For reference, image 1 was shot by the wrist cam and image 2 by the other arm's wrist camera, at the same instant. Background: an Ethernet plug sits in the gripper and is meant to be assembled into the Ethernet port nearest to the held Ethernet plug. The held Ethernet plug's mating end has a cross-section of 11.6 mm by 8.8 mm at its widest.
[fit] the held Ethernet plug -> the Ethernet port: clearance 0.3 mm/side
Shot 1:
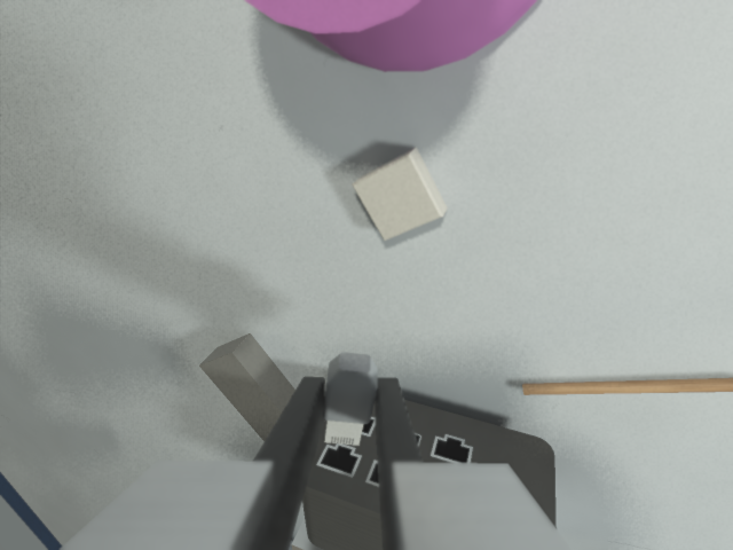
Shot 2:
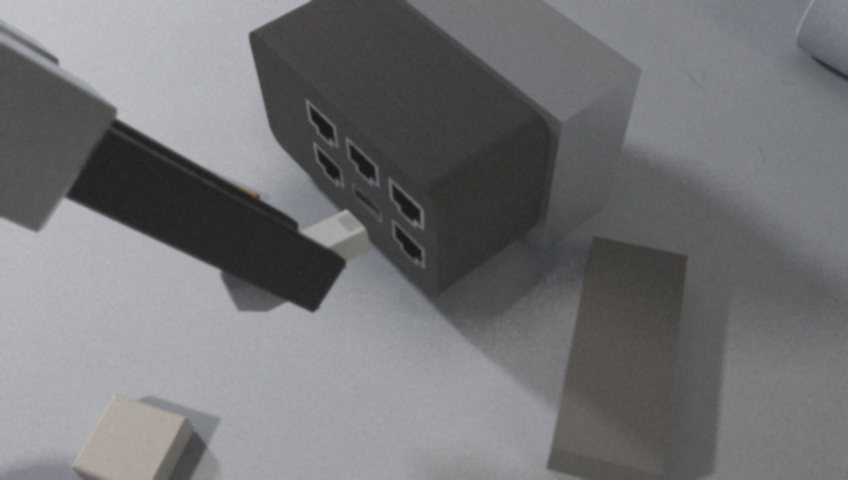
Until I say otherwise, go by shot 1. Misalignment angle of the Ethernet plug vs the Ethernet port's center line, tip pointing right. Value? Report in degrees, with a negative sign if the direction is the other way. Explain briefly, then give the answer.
Tip at (342, 435)
30 mm back along its center line: (352, 376)
If it were straight, that would be at (339, 372)
The difference has a component of 13.0 px right
At about 3.26 px/mm, that's 13.0 / 3.26 = 4.0 mm
Its tail end leans asin(4.0 / 30) = 8° that way, so its tip points left
Answer: -8
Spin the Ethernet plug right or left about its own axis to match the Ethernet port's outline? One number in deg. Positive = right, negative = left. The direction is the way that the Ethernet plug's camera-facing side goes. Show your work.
Across its tip, its midline runs from (325, 434) to (358, 437)
Matched to the Ethernet port, that would run from (327, 429) to (357, 442)
So it's rolled about 20° right
Answer: -20
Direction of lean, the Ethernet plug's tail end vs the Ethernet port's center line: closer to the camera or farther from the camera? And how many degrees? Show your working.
Tip at (342, 435)
30 mm back along its center line: (352, 376)
If it were straight, that would be at (339, 372)
The difference has a component of 4.5 px closer to the camera
At about 2.36 px/mm, that's 4.5 / 2.36 = 1.9 mm
Its tail end leans asin(1.9 / 30) = 4° that way, so its tip points farther from the camera
Answer: Closer, 4°
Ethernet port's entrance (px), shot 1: (339, 460)
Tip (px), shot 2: (359, 229)
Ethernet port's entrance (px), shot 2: (406, 204)
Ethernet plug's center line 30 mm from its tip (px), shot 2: (252, 280)
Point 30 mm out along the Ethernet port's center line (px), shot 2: (312, 265)
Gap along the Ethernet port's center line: 14.2 mm
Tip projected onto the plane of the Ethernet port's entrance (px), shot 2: (402, 201)
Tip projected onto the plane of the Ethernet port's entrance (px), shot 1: (343, 461)
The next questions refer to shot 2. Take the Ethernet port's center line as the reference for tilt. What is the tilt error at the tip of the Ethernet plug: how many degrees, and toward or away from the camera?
5° toward the camera
